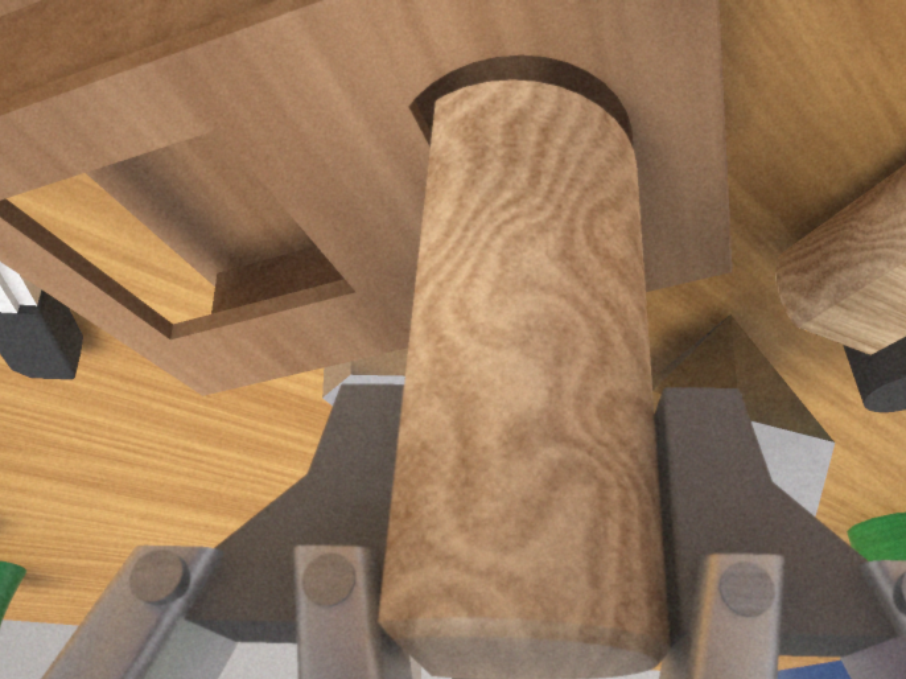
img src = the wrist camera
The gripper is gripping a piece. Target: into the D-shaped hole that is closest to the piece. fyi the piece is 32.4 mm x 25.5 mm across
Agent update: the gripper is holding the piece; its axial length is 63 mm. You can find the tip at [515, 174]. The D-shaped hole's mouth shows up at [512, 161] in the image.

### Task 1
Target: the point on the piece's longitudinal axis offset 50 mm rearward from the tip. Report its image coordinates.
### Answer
[503, 533]
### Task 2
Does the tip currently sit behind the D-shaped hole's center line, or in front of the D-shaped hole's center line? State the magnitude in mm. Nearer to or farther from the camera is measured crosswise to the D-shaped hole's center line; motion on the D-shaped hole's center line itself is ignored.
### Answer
in front, 1.1 mm
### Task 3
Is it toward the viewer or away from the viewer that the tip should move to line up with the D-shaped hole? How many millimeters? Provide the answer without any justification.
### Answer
away, 1.1 mm
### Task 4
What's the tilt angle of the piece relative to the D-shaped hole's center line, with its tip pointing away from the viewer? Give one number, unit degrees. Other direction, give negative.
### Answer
0
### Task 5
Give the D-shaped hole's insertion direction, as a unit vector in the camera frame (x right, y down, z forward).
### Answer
[-0.08, -0.88, 0.47]
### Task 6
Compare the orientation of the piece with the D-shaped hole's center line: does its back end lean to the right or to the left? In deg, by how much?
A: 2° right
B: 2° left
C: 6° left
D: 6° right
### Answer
C
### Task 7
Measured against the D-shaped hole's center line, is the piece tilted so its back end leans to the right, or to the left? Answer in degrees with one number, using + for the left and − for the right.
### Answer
+6
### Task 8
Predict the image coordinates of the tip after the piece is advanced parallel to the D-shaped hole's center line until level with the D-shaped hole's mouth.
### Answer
[513, 155]
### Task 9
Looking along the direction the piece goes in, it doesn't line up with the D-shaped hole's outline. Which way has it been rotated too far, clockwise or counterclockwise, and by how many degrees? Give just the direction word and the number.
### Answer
clockwise 15
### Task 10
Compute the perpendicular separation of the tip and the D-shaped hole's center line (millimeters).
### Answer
1.1 mm
